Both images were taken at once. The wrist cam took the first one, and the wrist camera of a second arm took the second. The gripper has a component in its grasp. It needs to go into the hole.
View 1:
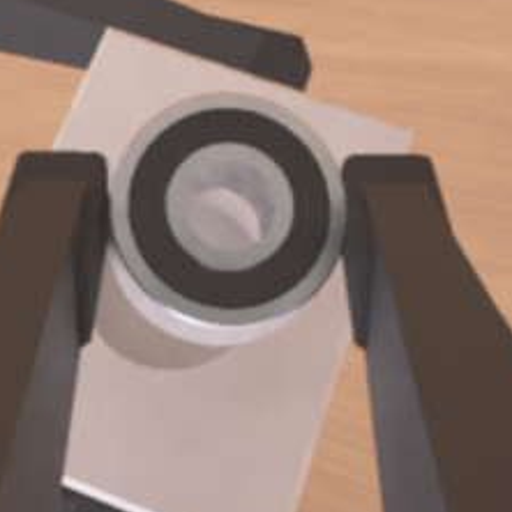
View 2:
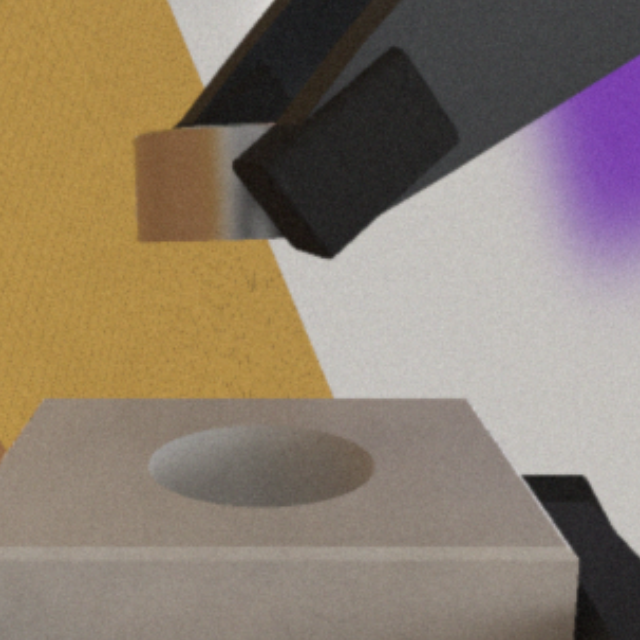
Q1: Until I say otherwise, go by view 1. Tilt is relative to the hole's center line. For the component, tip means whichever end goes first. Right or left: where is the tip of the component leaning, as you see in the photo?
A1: left

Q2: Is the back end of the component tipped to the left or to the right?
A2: right

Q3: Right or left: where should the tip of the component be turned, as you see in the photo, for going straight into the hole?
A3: right

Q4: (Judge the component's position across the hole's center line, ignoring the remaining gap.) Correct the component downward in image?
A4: No

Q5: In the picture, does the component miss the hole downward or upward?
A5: It misses downward in the picture.

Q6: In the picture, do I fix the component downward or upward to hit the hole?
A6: Fix it upward in the picture.

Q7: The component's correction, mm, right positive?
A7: -7 mm
